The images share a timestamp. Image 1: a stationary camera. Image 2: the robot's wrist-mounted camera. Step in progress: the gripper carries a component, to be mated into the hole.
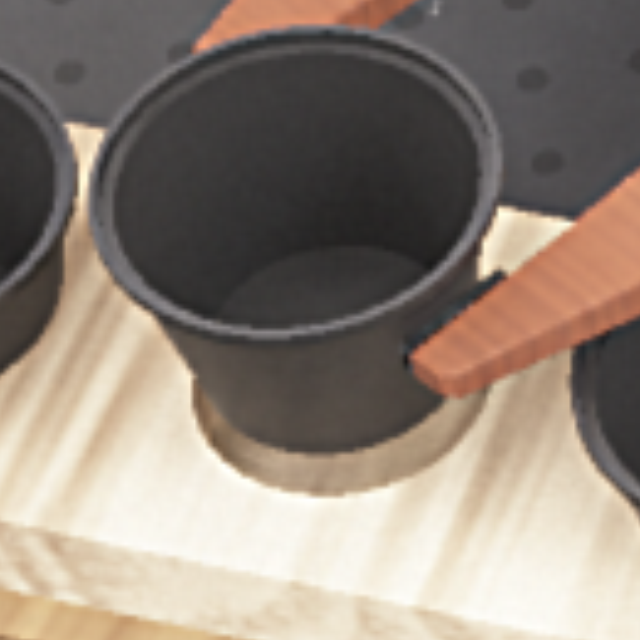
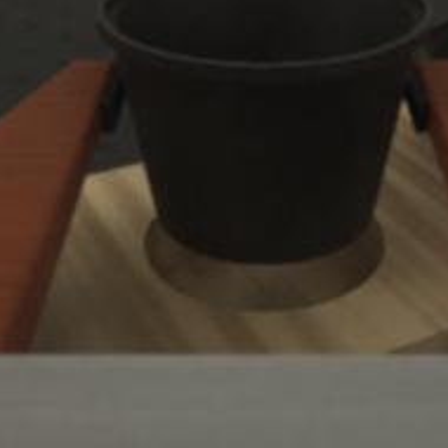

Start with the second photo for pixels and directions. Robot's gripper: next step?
It's lined up and straight, so slide it straight in.
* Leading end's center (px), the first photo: (335, 348)
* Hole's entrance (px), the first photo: (342, 378)
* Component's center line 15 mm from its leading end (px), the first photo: (315, 264)
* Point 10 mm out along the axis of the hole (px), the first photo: (329, 323)
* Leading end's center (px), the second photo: (264, 202)
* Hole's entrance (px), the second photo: (264, 236)
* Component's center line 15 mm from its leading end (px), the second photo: (264, 104)
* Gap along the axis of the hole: 5.5 mm
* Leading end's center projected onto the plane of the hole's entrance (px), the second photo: (264, 236)
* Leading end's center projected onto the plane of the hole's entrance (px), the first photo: (342, 378)
